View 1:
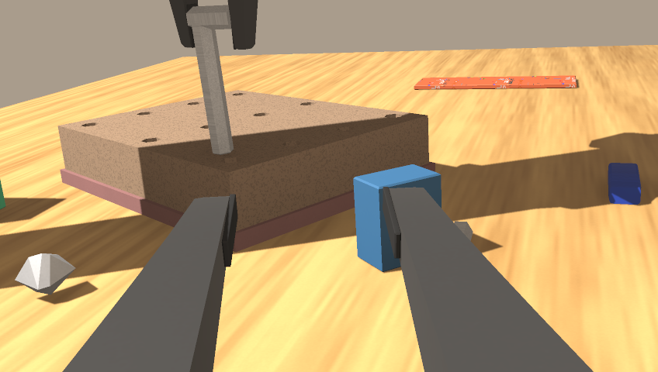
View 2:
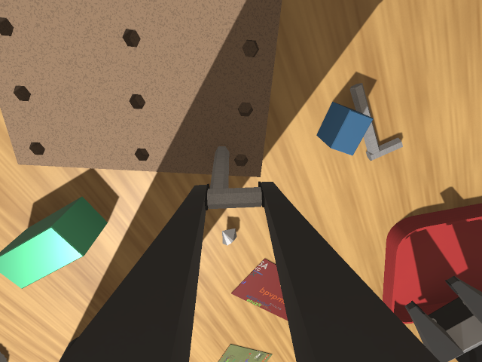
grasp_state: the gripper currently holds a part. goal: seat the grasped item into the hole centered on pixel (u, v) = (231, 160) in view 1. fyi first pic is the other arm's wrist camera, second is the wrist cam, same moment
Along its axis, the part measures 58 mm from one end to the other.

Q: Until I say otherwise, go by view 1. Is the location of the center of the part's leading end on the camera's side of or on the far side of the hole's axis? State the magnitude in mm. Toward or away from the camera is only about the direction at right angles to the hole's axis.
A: 13.0 mm to the far side

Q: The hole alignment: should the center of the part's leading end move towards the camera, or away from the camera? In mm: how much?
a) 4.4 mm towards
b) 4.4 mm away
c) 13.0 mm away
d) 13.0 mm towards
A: d

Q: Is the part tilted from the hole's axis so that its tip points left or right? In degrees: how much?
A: 3 degrees right

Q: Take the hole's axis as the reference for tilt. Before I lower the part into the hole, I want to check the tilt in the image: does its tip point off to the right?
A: Yes

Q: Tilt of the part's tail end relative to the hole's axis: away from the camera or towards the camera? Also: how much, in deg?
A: 1 degree towards

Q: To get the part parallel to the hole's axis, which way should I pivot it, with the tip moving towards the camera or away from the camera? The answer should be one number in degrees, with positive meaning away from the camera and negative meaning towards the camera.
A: -1

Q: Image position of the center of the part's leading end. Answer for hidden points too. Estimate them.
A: (223, 152)

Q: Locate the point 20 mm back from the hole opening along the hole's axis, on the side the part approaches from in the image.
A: (226, 110)

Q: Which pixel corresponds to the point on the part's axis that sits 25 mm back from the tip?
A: (213, 92)

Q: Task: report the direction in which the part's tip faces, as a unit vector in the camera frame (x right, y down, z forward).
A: [0.11, 0.94, 0.32]

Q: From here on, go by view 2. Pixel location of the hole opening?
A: (241, 160)

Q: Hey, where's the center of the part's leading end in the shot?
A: (222, 151)

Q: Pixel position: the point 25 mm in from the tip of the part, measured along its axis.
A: (220, 169)

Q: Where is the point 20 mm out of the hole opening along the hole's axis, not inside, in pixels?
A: (242, 173)

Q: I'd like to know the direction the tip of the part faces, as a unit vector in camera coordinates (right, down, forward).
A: [-0.03, -0.48, 0.88]

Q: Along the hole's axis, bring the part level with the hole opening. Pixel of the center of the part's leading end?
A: (222, 151)

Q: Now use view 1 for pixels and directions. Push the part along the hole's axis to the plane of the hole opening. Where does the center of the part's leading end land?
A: (223, 153)
